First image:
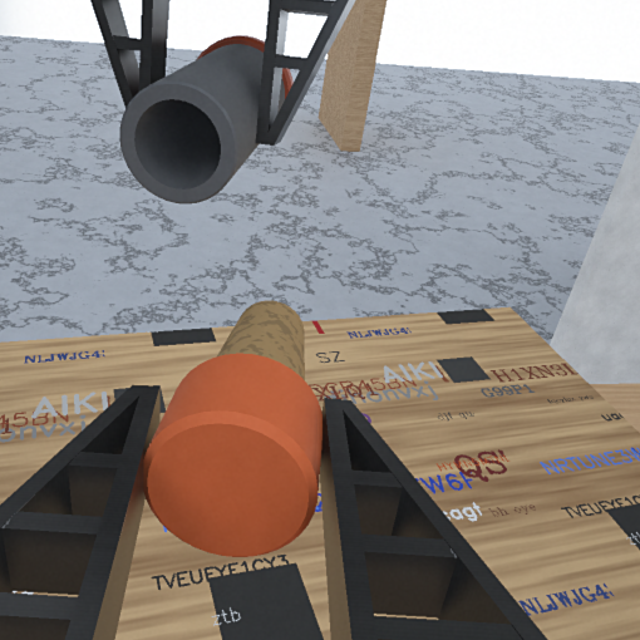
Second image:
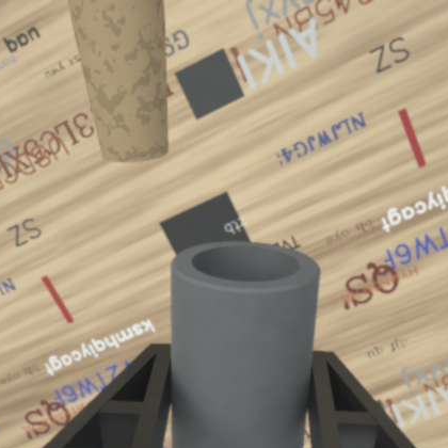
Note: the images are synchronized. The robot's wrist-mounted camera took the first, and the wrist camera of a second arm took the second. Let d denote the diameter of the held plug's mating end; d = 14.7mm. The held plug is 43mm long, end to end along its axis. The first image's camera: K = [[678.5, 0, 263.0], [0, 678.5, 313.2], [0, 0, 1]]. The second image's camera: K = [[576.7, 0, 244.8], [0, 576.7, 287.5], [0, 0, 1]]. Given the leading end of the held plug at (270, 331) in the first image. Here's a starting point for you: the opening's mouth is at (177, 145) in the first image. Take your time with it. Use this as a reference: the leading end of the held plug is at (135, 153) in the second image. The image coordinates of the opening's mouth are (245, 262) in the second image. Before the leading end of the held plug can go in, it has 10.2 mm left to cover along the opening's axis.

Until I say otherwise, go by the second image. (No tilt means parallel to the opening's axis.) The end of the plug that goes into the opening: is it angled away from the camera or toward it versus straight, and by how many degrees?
Away from the camera, 5°

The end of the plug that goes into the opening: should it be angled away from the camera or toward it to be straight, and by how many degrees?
Toward the camera, 5°

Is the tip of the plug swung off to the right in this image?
Yes.

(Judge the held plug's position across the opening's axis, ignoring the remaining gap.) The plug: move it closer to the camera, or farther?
Closer

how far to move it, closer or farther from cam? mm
closer, 29.0 mm
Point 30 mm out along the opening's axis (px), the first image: (104, 206)
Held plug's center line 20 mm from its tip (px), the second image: (120, 30)
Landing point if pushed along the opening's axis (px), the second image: (137, 209)
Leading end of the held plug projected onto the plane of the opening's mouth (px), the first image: (281, 304)

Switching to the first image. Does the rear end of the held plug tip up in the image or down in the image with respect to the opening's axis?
Up

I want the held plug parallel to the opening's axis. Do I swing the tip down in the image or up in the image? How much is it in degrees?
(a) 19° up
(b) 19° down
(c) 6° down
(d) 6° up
d
